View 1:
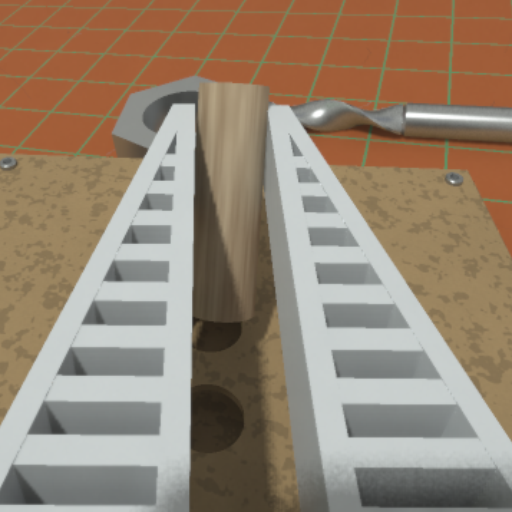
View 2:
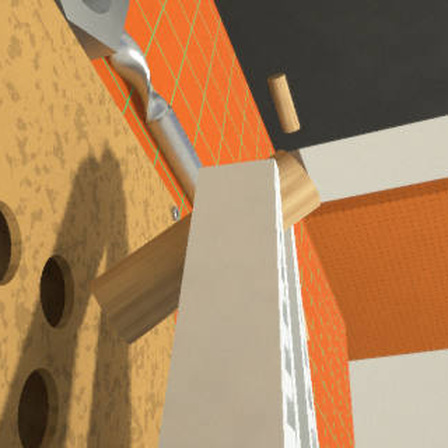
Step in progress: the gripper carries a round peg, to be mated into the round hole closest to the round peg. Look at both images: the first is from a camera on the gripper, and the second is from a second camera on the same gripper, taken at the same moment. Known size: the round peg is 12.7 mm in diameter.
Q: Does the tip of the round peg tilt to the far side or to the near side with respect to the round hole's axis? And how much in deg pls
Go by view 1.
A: 33 degrees to the near side

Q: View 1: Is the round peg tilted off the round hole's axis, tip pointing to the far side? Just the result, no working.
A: no

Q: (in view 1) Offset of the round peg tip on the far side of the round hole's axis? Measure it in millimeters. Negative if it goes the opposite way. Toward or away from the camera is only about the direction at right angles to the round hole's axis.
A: -4.4

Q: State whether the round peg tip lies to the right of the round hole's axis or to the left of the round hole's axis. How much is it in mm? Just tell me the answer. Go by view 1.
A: 1.8 mm right

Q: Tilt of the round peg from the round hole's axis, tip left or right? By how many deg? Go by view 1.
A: 1 degree left

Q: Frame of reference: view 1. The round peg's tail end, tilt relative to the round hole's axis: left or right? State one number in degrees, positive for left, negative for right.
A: -1
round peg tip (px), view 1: [219, 311]
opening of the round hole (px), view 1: [210, 324]
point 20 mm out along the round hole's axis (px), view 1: [213, 253]
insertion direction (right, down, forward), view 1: [-0.02, 0.80, 0.60]
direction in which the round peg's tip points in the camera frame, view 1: [-0.06, 1.00, 0.07]
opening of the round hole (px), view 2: [58, 291]
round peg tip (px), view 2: [109, 313]
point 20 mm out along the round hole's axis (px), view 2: [166, 279]
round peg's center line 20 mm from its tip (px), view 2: [204, 245]
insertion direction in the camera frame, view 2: [-0.97, 0.15, 0.18]
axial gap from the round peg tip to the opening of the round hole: 9.5 mm
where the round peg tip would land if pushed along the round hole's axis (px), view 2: [58, 319]
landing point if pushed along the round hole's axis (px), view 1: [218, 343]
